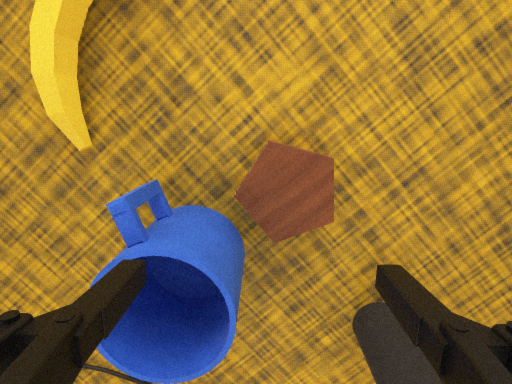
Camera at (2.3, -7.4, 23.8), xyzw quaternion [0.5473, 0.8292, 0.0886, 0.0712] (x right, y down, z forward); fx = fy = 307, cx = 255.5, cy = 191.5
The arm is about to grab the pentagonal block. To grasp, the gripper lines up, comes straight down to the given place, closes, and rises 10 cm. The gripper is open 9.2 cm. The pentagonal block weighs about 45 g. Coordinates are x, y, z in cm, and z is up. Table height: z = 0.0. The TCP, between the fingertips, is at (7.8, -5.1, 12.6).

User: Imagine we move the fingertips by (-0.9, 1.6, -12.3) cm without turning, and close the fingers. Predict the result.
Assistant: It's held firmly, and lifts cleanly.

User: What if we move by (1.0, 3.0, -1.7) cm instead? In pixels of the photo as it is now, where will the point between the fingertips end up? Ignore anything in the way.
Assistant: (311, 297)

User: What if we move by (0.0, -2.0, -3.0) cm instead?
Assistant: (223, 229)

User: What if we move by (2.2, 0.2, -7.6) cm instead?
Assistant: (250, 245)

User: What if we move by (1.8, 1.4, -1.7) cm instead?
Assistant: (273, 298)

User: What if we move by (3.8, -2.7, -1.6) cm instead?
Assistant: (175, 302)

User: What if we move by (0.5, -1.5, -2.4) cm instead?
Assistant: (226, 246)

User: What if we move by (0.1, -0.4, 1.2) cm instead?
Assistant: (249, 287)
